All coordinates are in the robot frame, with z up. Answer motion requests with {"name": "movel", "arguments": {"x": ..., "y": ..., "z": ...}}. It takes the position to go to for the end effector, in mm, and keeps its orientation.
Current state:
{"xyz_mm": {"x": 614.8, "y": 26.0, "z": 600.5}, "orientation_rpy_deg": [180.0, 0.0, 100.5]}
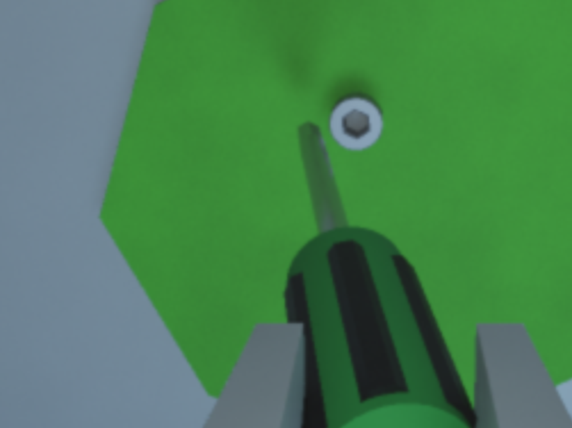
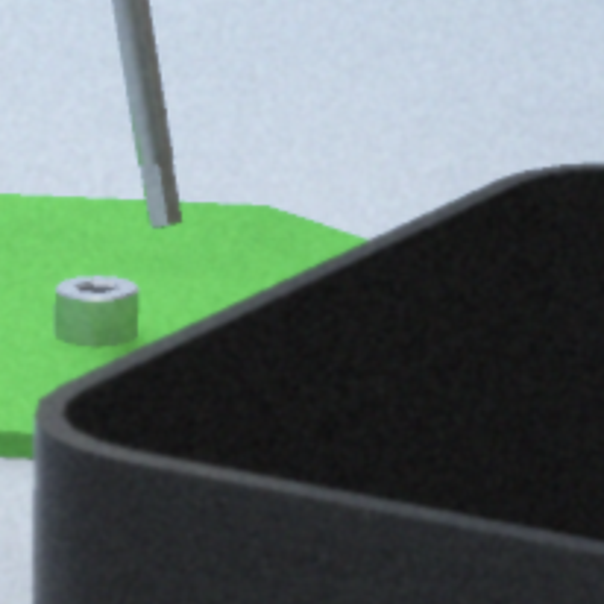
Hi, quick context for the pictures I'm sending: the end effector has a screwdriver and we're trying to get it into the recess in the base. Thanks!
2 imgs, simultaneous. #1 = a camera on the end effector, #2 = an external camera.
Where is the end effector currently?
{"x": 614.8, "y": 26.0, "z": 600.5}
